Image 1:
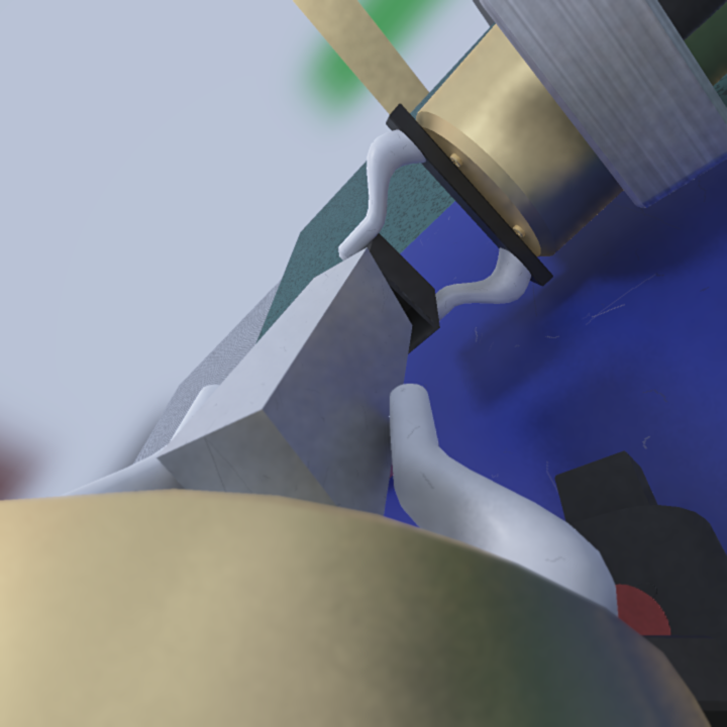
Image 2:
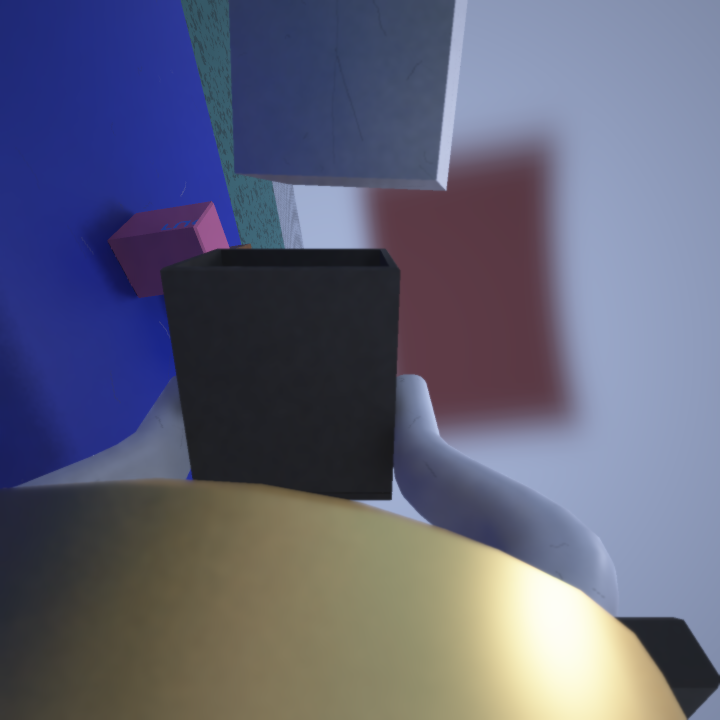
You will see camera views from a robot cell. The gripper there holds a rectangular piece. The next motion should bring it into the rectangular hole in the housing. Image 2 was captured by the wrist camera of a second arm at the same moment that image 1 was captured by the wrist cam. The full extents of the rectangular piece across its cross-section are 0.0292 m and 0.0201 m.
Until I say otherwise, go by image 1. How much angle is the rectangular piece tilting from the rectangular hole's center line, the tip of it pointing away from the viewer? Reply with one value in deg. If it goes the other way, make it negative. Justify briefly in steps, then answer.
If it were straight, the rectangular piece would be seen about 22° from end-on
It's seen about 22° from end-on
Its back end leans 22 - 22 = 0°
=> 0
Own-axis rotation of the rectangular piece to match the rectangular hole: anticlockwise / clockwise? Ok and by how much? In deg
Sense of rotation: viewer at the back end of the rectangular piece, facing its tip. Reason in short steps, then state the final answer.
Across its tip, its midline runs from [339, 263] to [385, 338]
Matched to the rectangular hole, that would run from [330, 270] to [394, 332]
So it's rolled about 15° clockwise
=> 15° anticlockwise
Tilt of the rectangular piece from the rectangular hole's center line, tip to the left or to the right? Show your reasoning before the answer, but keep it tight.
Tip at [363, 301]
50 mm back along its center line: [327, 379]
If it were straight, that would be at [340, 383]
The difference has a component of 13.7 px to the left
At about 4.49 px/mm, that's 13.7 / 4.49 = 3.1 mm
Its back end leans asin(3.1 / 50) = 4° that way, so its tip points to the right
=> Right
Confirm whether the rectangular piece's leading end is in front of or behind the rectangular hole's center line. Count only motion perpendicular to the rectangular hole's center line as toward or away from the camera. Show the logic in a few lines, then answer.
Image 1: tip at [363, 301], rectangular hole at [377, 319]
Image 2: tip at [349, 182], rectangular hole at [292, 256]
Let g be the gap along the axis, d the offset away from image 1's camera, and s the offset to the right in image 1
s ≈ -5.9 mm
In image 1 it looks -4.7 mm out along the axis: 0.4 g + 0.91 d + 0.04 s = -4.7
In image 2 it looks 11.3 mm out along the axis: 0.99 g + 0.11 d - 0.05 s = 11.3
Solving: g = 12.3 mm, d = -10.3 mm
=> In front
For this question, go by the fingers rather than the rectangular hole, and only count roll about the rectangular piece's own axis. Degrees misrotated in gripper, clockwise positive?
-30°
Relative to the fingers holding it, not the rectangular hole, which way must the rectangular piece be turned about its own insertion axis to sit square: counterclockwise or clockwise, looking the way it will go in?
Clockwise
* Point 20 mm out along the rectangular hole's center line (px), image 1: [372, 343]
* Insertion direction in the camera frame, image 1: [0.11, -0.47, 0.87]
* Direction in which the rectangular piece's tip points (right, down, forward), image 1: [0.17, -0.46, 0.87]
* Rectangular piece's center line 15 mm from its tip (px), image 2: [354, 74]
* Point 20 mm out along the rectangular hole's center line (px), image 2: [286, 133]
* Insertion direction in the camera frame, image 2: [0.00, 0.94, 0.34]
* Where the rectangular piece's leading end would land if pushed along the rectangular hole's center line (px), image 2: [349, 260]
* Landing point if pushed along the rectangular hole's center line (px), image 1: [367, 289]
